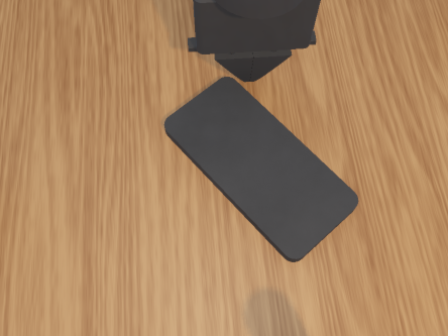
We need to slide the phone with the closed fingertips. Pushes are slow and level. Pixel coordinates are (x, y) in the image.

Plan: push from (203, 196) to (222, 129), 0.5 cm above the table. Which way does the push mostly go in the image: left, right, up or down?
up

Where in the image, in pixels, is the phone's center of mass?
(258, 163)

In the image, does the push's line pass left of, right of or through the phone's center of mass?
Left of it

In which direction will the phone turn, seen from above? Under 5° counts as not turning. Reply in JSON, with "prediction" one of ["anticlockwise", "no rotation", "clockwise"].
{"prediction": "clockwise"}
